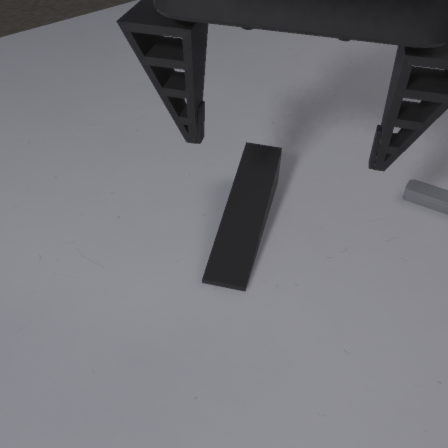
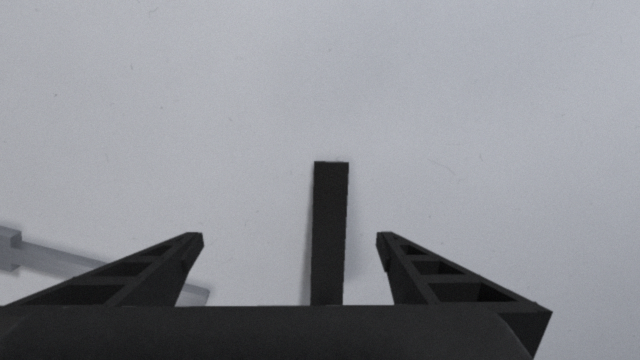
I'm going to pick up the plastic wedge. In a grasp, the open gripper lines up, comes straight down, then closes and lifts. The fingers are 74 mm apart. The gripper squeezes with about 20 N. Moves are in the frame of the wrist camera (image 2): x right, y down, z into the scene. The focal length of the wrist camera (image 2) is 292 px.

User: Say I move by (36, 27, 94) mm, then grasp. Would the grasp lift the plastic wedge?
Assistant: Yes.

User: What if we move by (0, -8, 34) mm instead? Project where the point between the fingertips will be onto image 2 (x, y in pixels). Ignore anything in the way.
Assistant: (296, 211)

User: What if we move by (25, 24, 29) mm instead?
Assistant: (343, 272)

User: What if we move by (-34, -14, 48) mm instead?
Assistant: (241, 199)

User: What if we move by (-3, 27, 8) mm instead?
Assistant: (285, 294)
